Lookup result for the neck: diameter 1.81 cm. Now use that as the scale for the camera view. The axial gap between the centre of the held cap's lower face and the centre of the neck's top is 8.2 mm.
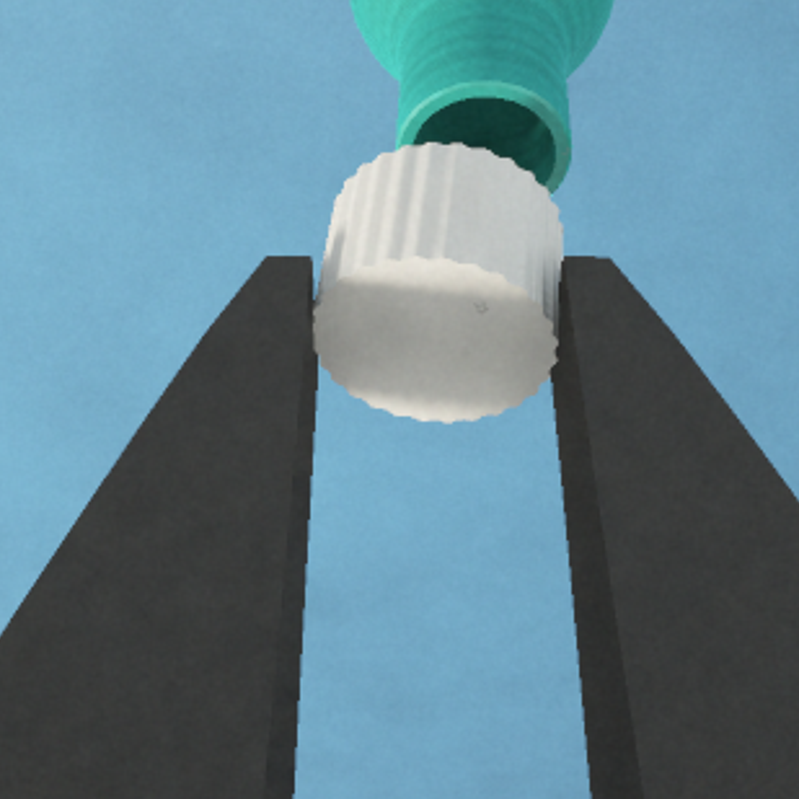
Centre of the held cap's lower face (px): (446,231)
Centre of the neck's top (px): (483,156)
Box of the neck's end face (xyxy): [395, 83, 571, 223]
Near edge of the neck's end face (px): (484,83)
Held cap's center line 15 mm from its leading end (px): (433,343)
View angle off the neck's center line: 38°
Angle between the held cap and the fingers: 8°
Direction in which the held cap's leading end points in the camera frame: [0.11, -0.74, 0.66]
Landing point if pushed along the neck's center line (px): (447,179)
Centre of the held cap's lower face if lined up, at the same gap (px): (484,207)
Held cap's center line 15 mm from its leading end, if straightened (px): (444,337)

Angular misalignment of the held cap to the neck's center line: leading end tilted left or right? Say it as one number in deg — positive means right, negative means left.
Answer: 4

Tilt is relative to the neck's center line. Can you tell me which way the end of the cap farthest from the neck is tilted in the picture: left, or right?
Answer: Left

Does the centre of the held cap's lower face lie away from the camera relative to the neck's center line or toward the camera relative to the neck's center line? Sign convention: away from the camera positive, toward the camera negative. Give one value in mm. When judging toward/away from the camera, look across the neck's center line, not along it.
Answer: 3.0

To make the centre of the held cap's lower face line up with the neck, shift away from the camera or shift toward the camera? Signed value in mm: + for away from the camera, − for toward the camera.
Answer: -3.0

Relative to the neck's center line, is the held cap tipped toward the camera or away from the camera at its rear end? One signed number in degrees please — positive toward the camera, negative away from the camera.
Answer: -3

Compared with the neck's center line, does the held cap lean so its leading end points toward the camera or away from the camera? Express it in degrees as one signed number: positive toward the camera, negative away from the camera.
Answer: 3
